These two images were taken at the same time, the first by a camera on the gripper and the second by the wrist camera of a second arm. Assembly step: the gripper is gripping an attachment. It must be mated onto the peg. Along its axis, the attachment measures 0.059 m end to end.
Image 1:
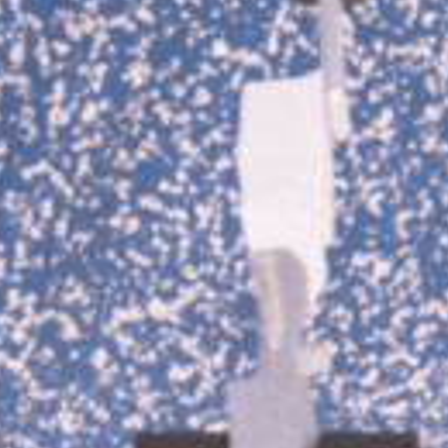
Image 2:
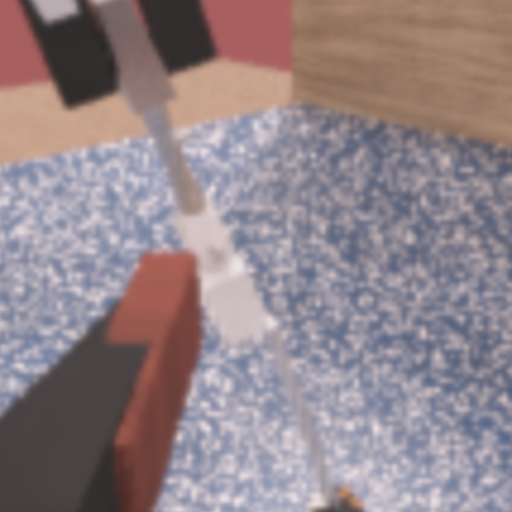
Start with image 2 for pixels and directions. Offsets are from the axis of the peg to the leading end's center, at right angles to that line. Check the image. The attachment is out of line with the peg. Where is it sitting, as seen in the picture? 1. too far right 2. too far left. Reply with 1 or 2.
2

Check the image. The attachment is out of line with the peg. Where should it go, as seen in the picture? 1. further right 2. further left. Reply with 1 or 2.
1

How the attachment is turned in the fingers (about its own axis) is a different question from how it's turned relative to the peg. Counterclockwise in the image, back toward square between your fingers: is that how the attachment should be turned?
No

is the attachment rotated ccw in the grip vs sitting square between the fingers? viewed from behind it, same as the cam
yes

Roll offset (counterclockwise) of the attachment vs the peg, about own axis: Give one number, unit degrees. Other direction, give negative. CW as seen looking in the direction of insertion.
-1

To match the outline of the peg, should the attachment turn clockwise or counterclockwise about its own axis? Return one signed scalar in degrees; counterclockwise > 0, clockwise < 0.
+1

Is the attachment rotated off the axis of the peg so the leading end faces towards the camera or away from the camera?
Away
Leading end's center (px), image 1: (288, 126)
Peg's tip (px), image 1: (336, 119)
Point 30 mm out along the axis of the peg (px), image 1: (345, 274)
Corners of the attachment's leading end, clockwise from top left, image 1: (242, 82), (320, 74), (333, 168), (257, 175)
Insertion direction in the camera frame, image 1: [-0.01, -0.60, 0.80]
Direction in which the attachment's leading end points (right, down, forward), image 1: [0.02, -0.71, 0.71]
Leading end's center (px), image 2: (239, 323)
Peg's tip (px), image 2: (267, 318)
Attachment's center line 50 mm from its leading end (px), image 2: (129, 50)
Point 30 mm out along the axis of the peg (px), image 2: (209, 153)
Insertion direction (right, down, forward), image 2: [0.26, 0.84, 0.47]
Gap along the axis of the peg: 1 mm
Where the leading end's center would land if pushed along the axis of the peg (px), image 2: (241, 328)
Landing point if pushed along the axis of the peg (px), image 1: (288, 121)

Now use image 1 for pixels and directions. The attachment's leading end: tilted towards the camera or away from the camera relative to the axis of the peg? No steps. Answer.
Towards

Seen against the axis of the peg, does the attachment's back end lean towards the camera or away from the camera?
Away
